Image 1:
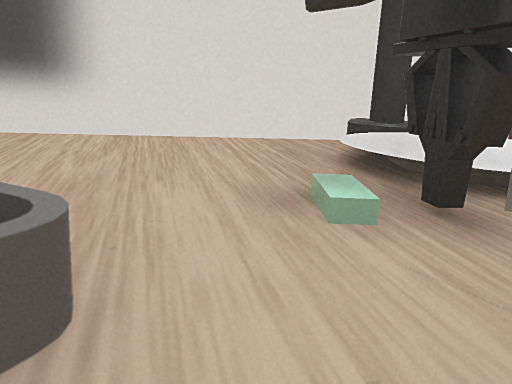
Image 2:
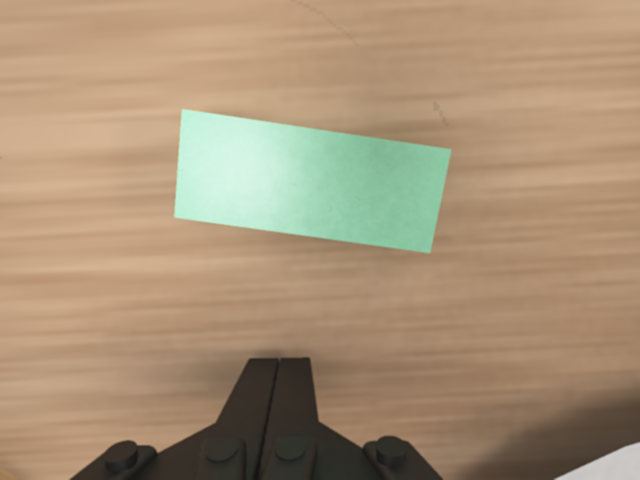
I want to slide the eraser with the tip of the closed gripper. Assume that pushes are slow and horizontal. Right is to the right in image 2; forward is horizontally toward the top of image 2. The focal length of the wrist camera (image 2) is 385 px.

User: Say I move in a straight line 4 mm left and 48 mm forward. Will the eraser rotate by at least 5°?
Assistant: Yes
